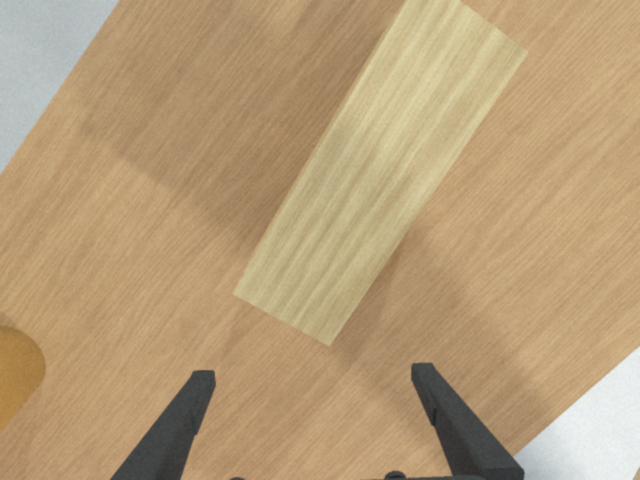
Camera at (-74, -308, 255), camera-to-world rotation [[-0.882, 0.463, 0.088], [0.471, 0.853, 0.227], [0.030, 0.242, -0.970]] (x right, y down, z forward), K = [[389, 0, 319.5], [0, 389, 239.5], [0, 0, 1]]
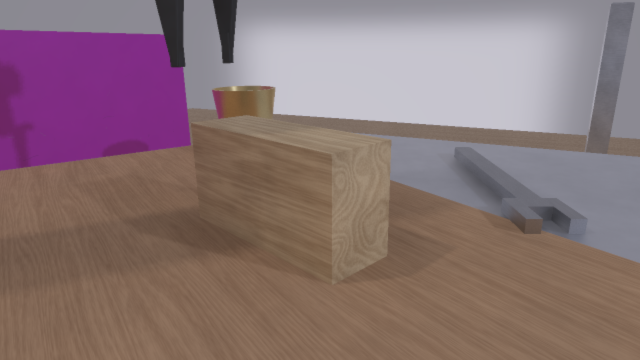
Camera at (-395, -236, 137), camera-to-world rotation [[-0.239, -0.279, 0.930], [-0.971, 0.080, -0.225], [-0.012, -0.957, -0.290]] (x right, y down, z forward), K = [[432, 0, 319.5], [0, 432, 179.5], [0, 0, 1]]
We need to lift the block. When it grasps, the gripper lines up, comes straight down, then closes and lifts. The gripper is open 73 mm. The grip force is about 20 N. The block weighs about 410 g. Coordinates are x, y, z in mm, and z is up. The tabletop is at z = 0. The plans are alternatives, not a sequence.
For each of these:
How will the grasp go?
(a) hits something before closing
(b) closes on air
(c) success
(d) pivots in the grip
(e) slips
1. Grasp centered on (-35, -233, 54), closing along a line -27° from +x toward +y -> e
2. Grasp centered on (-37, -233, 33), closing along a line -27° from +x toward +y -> e
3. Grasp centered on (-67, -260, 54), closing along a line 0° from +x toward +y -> a
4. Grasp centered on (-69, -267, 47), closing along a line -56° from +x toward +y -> c
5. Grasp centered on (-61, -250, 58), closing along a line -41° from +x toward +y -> a
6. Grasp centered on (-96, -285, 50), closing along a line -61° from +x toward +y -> c
